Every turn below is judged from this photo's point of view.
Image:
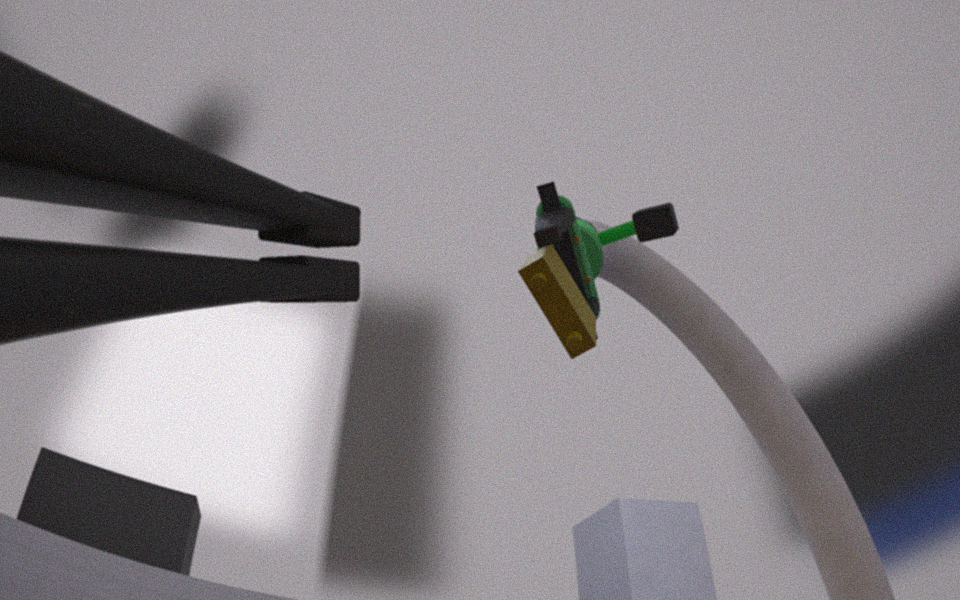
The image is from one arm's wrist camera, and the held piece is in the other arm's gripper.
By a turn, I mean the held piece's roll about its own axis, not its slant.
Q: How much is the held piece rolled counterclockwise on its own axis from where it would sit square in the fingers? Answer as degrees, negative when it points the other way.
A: 15
